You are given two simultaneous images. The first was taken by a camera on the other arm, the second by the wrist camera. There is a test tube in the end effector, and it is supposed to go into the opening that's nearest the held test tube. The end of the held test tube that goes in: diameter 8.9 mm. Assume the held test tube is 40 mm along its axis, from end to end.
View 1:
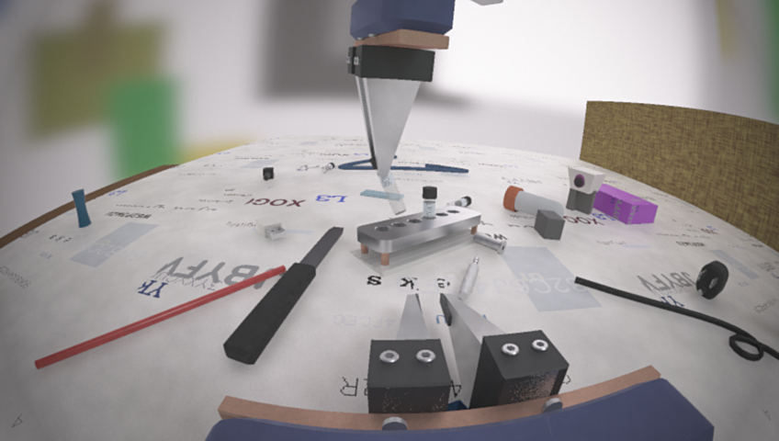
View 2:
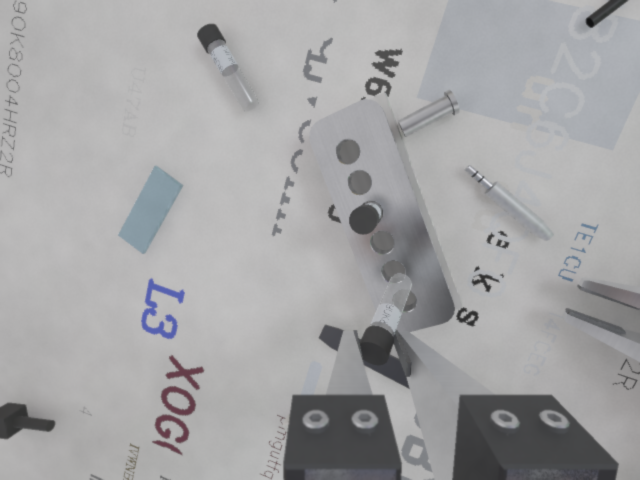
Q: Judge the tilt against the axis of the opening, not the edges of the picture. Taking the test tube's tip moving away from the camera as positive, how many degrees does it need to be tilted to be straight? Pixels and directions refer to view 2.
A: 22°
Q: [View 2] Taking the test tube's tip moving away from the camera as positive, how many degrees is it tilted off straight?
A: -22°
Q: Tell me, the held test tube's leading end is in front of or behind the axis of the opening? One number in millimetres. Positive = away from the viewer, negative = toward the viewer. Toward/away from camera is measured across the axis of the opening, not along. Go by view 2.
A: +0.1
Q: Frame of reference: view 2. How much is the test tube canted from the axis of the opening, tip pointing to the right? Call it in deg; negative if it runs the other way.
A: +6
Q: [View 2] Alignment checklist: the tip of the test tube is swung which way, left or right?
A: right
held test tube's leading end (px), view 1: (400, 212)
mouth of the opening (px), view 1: (399, 224)
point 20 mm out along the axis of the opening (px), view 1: (400, 195)
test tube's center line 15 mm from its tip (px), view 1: (391, 191)
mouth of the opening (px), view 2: (393, 272)
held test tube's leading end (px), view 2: (401, 281)
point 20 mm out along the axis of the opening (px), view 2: (389, 286)
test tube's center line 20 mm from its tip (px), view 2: (388, 313)
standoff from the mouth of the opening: 9.5 mm
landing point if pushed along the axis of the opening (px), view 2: (402, 274)
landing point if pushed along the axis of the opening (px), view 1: (400, 226)
